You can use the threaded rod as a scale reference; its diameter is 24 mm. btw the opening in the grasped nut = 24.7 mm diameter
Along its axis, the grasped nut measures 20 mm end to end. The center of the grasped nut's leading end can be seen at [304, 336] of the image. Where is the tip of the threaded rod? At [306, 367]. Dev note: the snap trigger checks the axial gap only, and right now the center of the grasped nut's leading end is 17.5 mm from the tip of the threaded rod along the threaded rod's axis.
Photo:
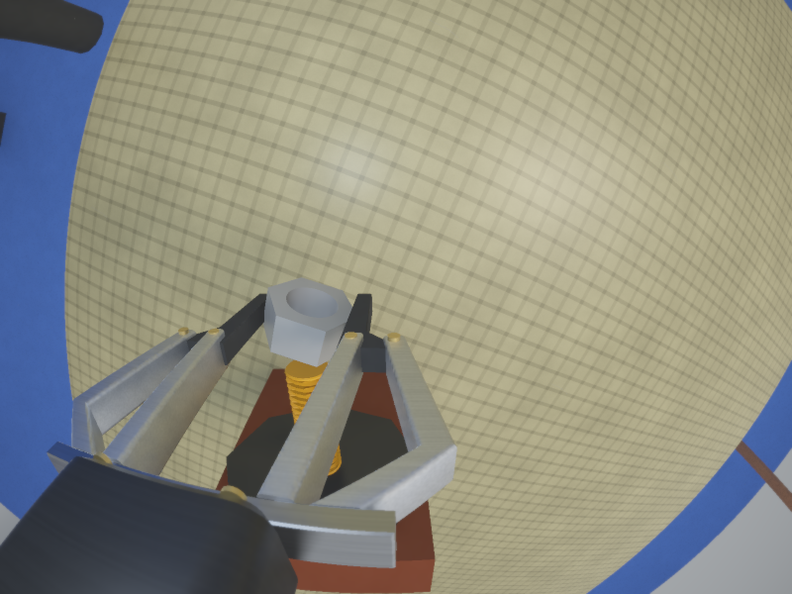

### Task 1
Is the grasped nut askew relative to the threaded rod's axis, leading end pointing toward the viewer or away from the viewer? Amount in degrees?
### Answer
away, 13°
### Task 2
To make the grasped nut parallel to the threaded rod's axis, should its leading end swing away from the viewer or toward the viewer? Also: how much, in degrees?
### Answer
toward, 13°
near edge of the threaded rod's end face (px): [308, 378]
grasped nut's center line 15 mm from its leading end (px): [310, 311]
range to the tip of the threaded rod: 18.9 cm
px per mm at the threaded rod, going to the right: 1.9
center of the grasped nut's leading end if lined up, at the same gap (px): [302, 336]
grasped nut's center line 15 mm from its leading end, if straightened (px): [301, 307]
